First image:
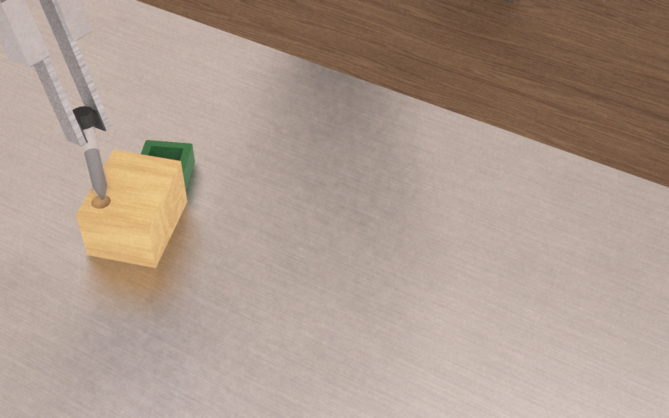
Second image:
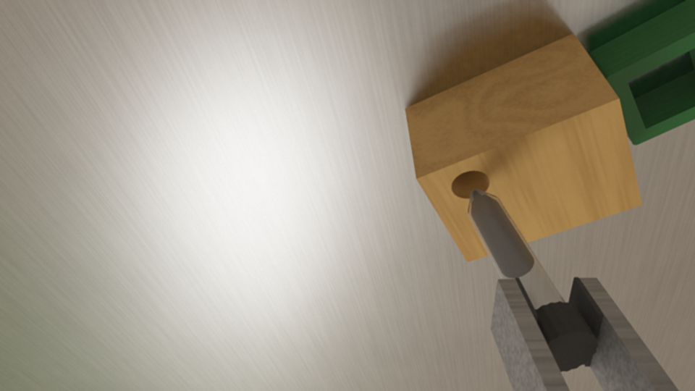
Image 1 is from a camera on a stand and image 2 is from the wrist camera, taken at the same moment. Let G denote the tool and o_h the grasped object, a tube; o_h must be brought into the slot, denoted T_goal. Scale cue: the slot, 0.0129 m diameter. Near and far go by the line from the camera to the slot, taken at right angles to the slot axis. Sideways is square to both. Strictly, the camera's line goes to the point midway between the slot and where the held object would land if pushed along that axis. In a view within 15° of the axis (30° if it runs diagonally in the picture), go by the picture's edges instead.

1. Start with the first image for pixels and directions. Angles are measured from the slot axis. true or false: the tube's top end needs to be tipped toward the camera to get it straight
true
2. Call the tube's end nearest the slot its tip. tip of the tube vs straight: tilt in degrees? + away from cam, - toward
-12°
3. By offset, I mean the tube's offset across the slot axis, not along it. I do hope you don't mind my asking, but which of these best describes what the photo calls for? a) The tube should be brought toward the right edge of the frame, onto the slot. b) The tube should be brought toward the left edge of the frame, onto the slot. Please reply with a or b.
b
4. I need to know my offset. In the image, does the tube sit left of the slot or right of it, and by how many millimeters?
Right of it, 1.8 mm
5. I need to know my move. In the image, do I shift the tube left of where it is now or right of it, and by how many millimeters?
Left of it, 1.8 mm
